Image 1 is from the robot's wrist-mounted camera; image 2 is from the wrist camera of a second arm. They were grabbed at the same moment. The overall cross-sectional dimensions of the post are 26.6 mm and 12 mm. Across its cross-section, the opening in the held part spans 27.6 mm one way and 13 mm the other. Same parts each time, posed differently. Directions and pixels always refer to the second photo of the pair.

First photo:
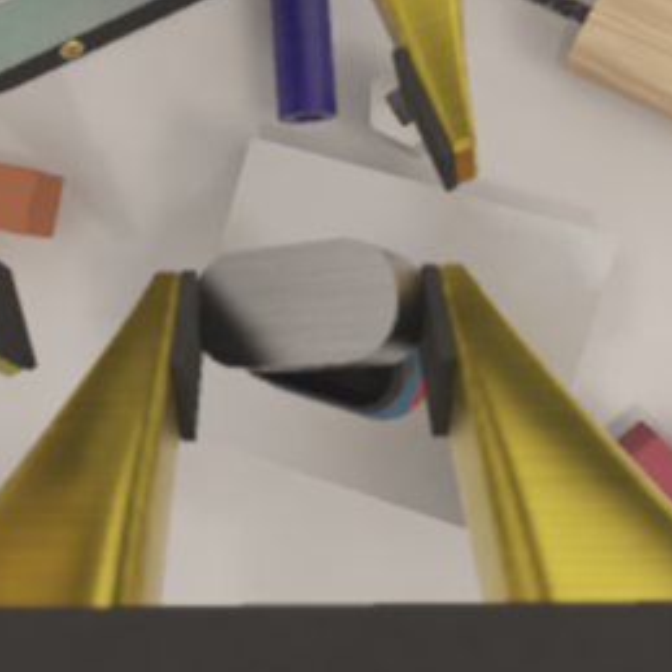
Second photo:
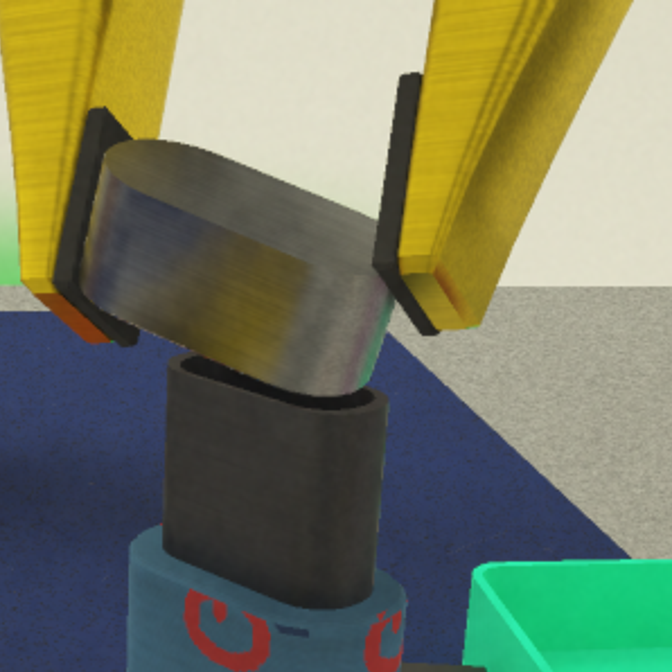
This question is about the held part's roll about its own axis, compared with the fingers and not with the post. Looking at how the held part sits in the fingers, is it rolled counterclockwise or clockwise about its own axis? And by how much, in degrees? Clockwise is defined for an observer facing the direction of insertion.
0.9° counterclockwise
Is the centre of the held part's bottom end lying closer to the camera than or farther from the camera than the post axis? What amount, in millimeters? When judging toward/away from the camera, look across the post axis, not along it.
5.7 mm closer
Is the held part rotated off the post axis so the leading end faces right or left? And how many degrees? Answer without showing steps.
12.0° left
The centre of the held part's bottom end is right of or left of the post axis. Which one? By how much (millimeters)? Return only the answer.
5.5 mm left
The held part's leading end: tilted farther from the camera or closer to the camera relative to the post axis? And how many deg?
11.3° farther
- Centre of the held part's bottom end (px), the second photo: [224, 324]
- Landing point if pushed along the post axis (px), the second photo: [221, 392]

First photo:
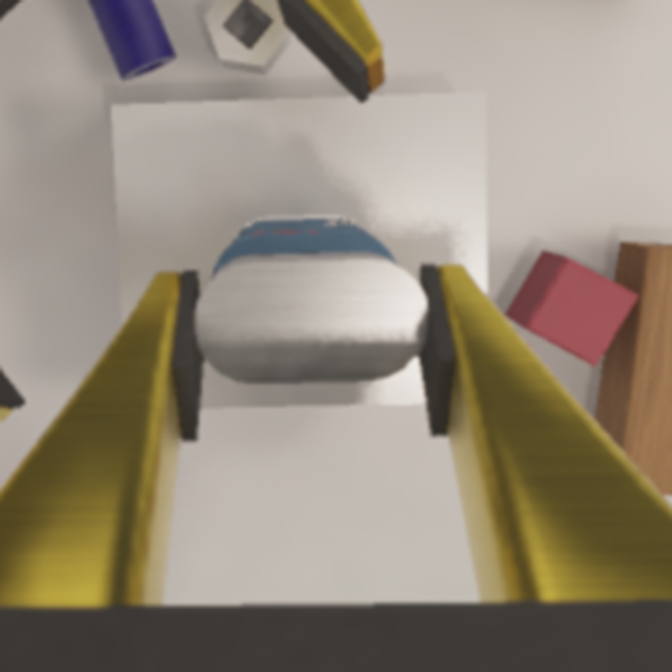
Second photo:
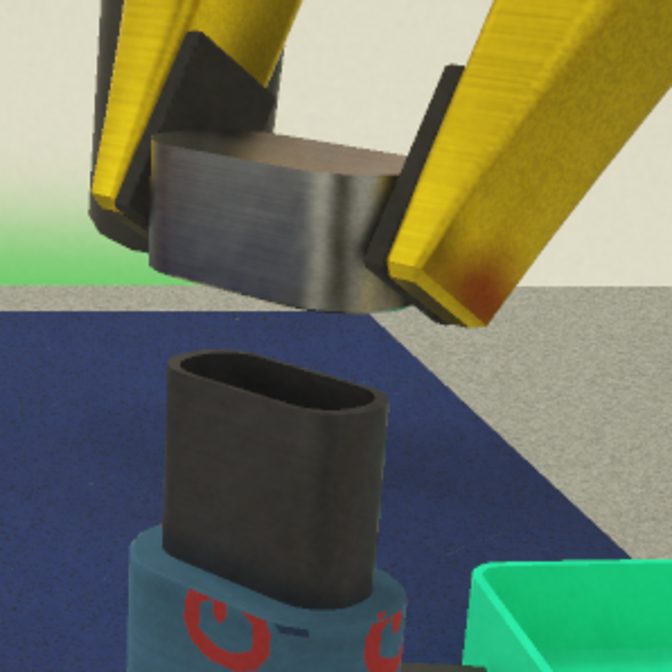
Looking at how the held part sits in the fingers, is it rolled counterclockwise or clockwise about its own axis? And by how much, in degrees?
0.0°
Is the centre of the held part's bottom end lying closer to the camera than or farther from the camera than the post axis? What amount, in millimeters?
0.0 mm
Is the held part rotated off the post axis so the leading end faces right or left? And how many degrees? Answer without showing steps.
0.2° right
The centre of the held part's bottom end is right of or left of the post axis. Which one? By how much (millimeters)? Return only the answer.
0.0 mm
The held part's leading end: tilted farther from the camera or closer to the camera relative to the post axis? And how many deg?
0.2° closer
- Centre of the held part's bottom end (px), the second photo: [281, 280]
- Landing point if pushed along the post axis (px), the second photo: [275, 379]

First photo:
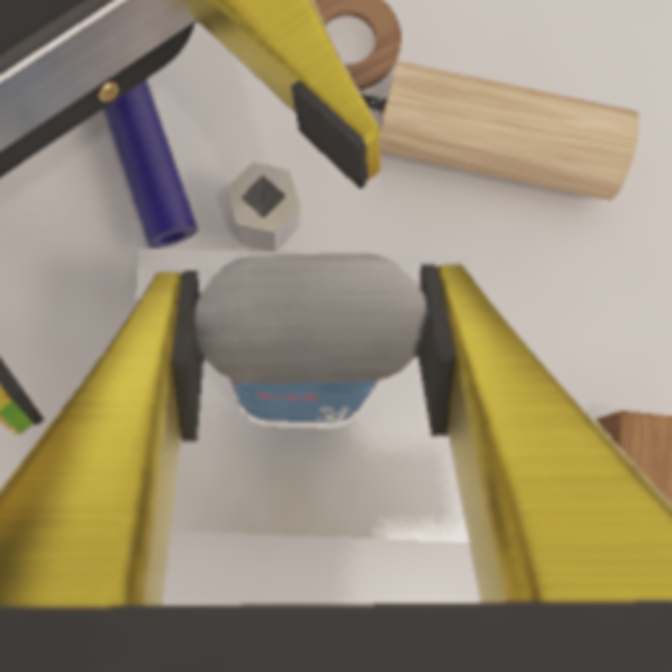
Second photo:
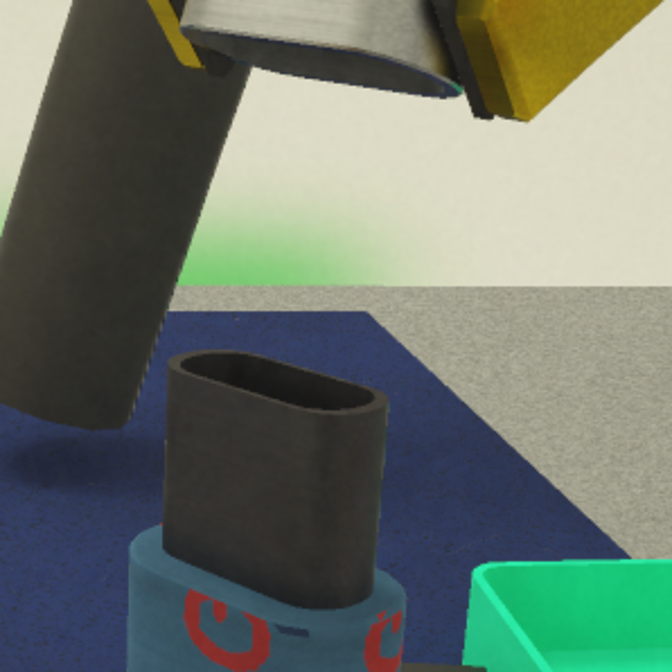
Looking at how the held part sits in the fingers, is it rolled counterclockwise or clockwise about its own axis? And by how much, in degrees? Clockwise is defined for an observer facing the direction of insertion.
0.0°
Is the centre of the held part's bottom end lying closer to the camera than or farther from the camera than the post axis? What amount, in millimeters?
2.1 mm farther
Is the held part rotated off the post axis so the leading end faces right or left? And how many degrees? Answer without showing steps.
11.8° left
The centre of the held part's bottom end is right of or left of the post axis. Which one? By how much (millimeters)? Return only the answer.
2.3 mm right
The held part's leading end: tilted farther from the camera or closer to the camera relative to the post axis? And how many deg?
14.6° closer
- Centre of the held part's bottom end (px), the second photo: [317, 64]
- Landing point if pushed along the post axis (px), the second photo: [297, 375]

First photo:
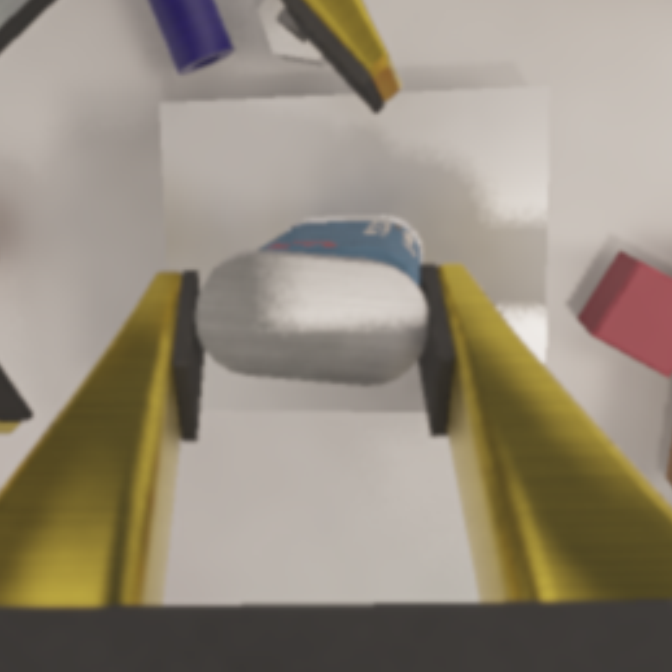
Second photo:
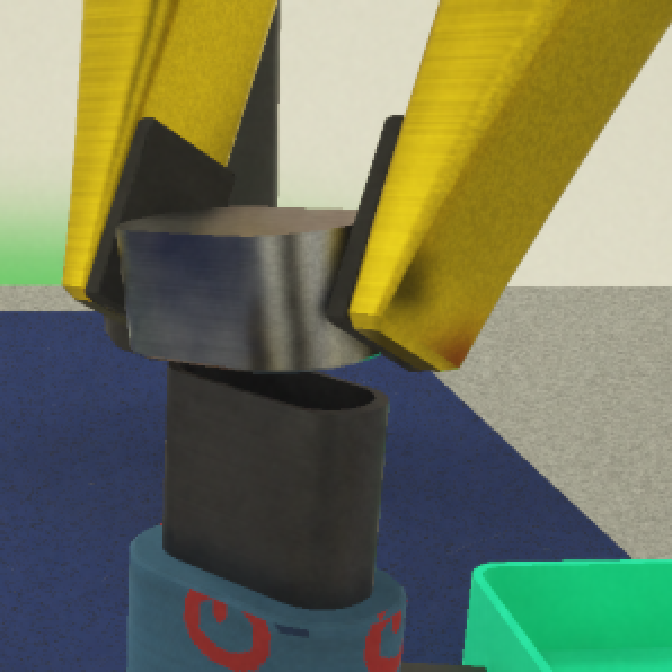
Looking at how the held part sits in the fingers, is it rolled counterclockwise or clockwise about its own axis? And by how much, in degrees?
6.5° clockwise
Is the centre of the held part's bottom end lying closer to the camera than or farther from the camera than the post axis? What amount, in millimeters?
1.6 mm closer
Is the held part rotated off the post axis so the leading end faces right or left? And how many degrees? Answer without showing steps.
8.5° right
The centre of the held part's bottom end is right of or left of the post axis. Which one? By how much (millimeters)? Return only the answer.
2.2 mm left
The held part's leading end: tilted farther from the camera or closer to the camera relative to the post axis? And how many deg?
3.7° closer
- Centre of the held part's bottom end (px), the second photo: [255, 348]
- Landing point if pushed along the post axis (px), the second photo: [254, 383]

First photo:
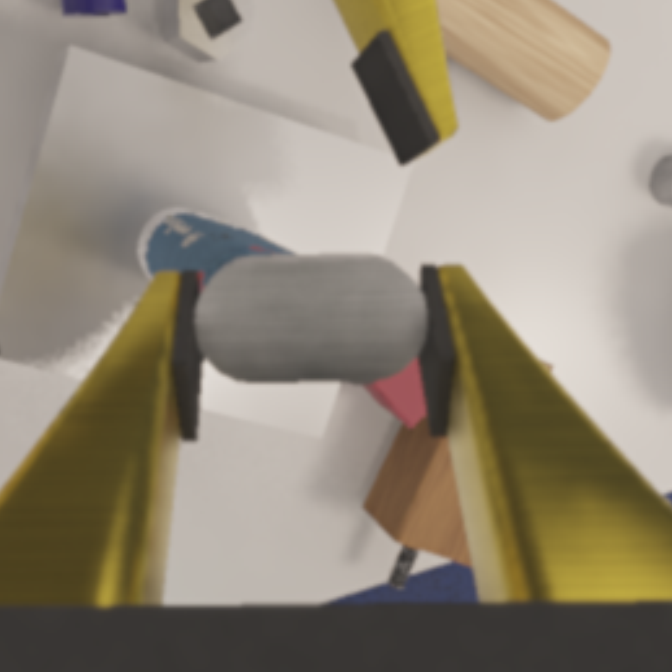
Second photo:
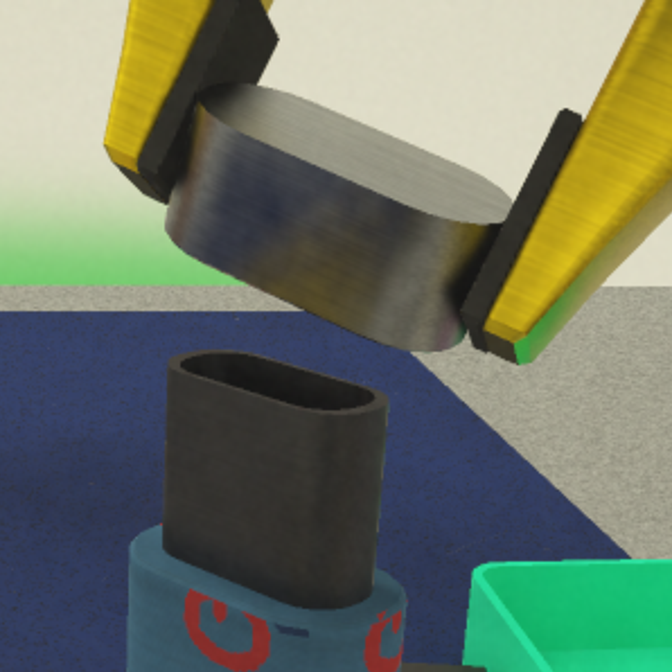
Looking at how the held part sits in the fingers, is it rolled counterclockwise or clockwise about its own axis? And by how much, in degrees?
0.0°
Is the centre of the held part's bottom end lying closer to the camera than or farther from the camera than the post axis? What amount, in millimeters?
9.7 mm closer
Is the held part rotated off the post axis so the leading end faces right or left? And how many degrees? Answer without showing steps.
13.6° left
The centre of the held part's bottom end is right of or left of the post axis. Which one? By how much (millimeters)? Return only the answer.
3.3 mm right
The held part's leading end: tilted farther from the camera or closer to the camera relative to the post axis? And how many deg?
10.3° farther
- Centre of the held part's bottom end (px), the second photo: [314, 277]
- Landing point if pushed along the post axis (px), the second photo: [305, 409]
